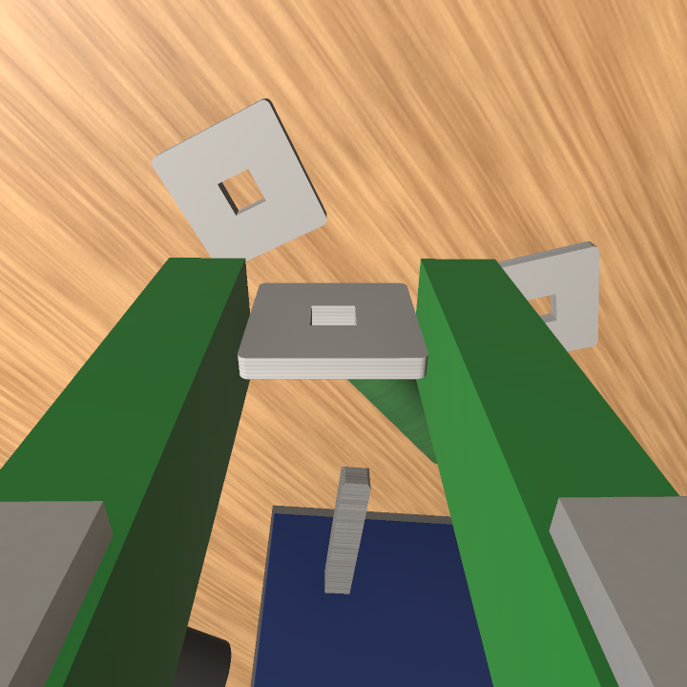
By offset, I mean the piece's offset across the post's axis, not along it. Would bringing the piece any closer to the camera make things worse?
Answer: Yes
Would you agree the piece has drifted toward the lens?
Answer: Yes
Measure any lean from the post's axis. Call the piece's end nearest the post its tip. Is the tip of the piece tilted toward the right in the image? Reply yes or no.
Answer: yes
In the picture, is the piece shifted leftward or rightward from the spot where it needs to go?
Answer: It's shifted leftward.
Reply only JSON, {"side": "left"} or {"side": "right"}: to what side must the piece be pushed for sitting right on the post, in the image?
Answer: {"side": "right"}
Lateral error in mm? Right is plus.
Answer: -9.2 mm
